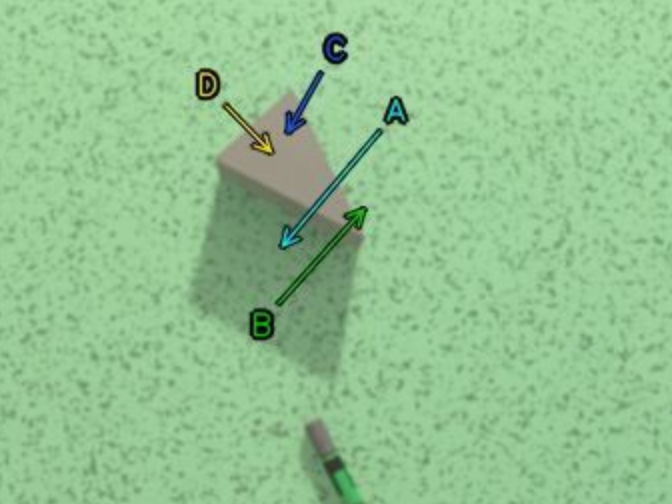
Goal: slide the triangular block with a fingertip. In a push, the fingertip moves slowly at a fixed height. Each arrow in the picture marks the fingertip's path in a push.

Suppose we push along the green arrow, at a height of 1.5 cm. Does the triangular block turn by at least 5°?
Yes
